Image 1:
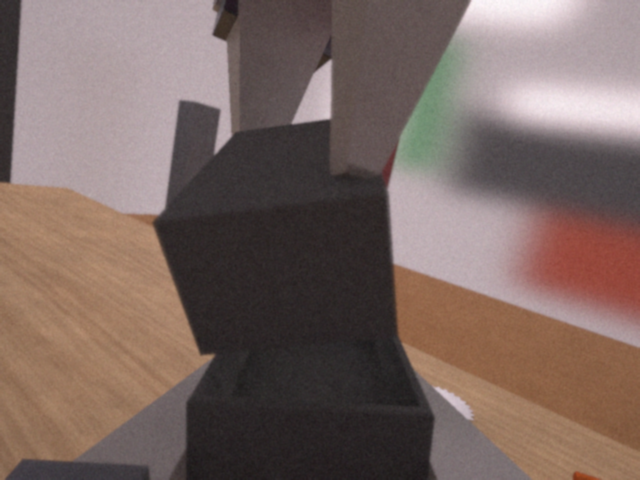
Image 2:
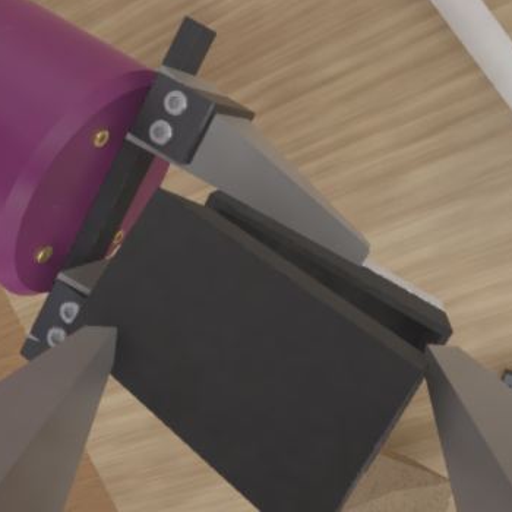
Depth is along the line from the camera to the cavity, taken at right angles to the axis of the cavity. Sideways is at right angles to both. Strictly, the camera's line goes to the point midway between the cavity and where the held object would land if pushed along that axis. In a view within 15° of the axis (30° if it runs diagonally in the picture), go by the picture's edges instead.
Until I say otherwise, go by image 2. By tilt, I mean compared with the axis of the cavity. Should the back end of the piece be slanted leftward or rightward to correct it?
It should be slanted rightward.
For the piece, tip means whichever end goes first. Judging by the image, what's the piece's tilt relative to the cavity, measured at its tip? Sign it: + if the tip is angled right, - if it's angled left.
16°
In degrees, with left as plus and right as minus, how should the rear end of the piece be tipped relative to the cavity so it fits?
-16°
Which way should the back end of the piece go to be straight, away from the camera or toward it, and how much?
Away from the camera, 14 degrees.
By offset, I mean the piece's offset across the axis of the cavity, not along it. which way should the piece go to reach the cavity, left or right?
right
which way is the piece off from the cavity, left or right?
left
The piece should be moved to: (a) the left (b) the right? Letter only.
b
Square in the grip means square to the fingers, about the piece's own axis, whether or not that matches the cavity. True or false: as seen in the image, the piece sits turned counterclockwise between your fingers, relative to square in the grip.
False
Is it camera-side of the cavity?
Yes.
